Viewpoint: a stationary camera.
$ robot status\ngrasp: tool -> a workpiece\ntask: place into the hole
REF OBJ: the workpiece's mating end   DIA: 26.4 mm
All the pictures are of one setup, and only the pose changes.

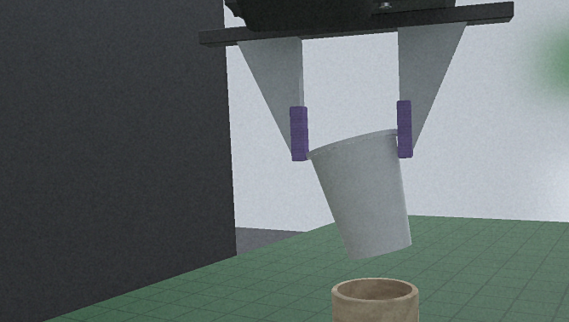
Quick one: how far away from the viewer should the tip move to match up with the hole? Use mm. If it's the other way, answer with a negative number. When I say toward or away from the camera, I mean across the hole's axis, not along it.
-4.5
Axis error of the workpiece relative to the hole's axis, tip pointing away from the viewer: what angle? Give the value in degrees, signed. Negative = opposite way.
-7
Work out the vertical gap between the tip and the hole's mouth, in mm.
14.5 mm

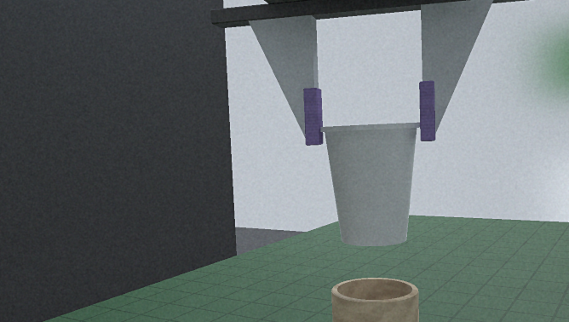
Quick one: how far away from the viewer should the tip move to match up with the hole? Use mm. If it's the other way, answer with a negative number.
-2.0
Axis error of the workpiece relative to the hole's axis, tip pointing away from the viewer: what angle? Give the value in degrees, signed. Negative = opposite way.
0
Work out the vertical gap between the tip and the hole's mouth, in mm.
20.0 mm
